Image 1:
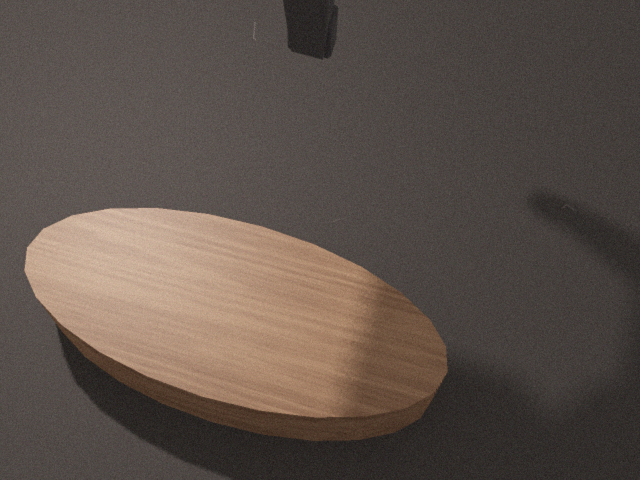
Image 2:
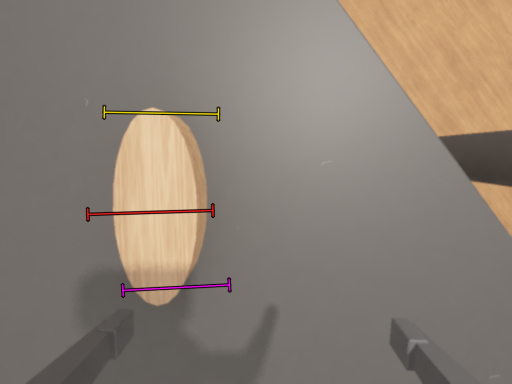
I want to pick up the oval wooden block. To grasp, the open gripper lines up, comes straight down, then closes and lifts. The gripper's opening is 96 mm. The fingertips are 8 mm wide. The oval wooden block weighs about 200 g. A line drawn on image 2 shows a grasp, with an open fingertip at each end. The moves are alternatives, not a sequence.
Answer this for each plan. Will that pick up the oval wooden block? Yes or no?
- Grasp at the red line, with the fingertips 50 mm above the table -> No
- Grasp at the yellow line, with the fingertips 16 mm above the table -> No
